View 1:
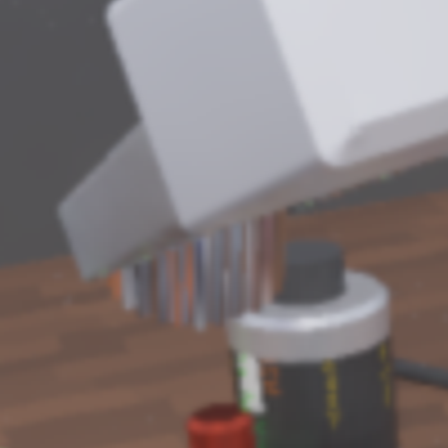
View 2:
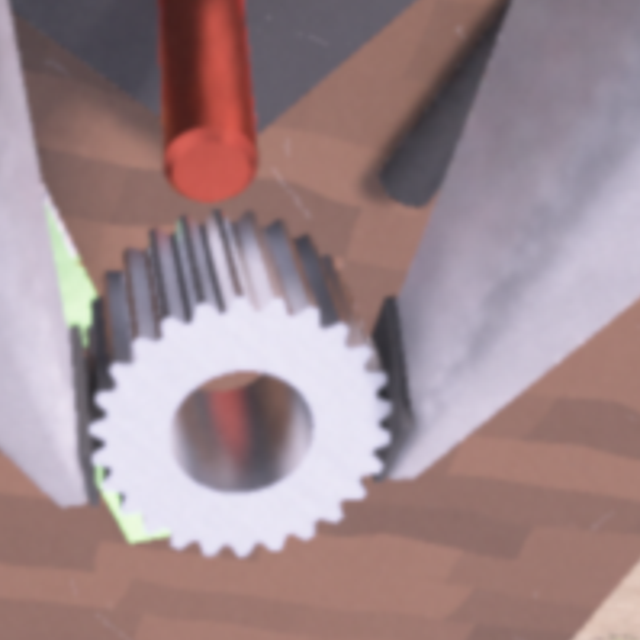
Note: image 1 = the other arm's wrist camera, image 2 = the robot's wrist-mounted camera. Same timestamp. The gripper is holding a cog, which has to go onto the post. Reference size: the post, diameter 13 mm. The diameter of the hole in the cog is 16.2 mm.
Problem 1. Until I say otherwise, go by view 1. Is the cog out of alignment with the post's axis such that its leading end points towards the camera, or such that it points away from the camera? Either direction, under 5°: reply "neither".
Away

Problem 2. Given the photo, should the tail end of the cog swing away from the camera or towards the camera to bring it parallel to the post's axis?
Away

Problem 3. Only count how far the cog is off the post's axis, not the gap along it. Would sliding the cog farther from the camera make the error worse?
Yes

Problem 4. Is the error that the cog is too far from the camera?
Yes

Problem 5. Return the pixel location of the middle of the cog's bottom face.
[195, 275]

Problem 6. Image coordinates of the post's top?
[218, 413]

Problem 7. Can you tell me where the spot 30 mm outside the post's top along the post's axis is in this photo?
[201, 266]

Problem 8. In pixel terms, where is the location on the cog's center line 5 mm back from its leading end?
[195, 253]

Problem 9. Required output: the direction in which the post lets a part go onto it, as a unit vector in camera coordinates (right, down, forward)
[0.07, 0.96, 0.26]

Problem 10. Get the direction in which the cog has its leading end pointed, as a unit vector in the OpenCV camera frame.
[-0.06, 0.85, 0.53]

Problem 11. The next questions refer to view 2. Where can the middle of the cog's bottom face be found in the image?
[218, 334]

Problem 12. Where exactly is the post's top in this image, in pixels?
[211, 172]

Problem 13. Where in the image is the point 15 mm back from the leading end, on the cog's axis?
[232, 394]

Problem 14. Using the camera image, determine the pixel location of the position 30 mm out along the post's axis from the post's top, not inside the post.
[220, 332]

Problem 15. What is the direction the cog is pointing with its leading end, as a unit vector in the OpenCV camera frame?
[-0.03, -0.53, 0.84]

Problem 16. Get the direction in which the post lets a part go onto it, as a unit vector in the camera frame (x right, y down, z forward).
[0.02, -0.77, 0.63]

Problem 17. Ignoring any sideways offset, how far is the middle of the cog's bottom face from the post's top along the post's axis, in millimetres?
27.6 mm

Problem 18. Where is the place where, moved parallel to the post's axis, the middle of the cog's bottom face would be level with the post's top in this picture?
[210, 188]

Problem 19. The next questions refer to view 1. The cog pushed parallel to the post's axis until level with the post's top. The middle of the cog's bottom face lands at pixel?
[211, 408]

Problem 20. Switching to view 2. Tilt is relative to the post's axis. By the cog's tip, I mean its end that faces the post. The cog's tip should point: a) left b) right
b

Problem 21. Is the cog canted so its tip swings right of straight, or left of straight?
Left
